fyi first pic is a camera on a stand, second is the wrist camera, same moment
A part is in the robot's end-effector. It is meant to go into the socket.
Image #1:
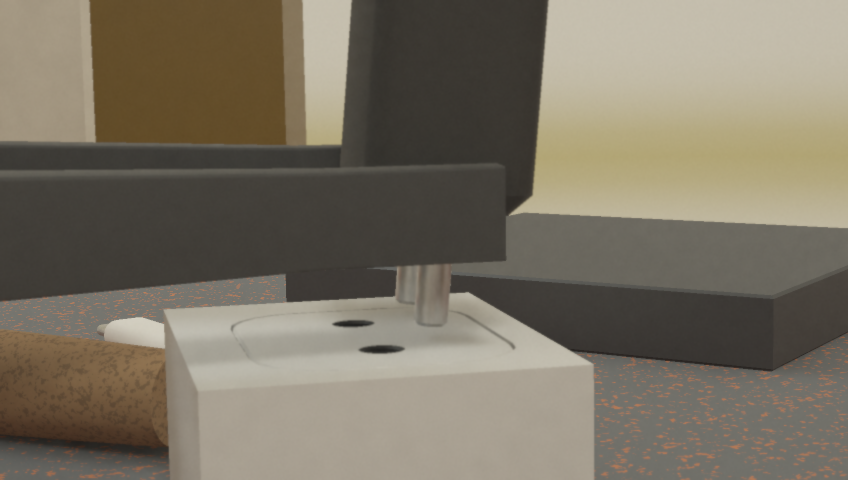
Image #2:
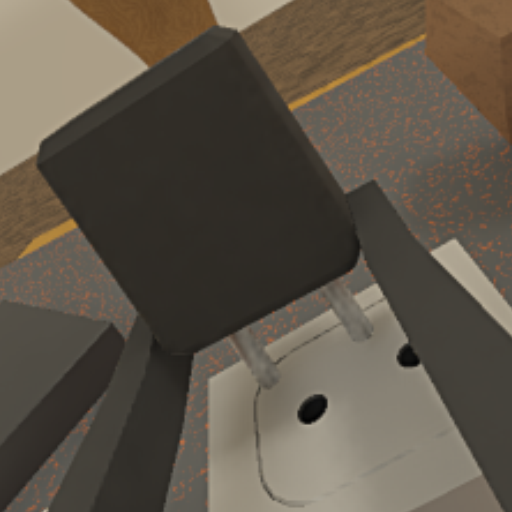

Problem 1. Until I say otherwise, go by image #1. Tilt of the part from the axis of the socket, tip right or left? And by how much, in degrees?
5° left

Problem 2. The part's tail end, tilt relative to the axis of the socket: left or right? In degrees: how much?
5° right

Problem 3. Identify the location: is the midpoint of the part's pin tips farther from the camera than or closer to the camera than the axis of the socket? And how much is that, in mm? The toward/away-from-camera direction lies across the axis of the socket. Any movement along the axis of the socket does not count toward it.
7.7 mm farther

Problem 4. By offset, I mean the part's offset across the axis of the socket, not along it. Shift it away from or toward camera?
Toward

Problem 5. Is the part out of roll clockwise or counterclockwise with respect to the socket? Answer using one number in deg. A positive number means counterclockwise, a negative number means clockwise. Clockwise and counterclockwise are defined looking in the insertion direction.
-5

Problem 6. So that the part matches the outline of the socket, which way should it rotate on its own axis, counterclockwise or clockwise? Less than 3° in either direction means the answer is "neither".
Counterclockwise

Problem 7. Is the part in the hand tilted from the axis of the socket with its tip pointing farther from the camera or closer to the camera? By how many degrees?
1° closer

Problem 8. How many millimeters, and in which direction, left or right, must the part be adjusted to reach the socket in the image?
7.0 mm, left

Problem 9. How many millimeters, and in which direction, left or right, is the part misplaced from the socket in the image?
7.0 mm, right
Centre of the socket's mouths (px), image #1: [366, 335]
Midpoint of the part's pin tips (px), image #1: [419, 313]
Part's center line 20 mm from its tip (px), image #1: [430, 165]
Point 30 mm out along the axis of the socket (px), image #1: [361, 103]
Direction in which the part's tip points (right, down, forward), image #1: [-0.07, 0.99, 0.10]
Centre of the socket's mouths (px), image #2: [362, 381]
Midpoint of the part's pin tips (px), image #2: [317, 358]
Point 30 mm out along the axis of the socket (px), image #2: [262, 239]
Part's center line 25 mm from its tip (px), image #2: [239, 244]
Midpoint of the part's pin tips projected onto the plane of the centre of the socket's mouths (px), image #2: [321, 365]
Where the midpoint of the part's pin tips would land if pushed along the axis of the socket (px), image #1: [420, 324]
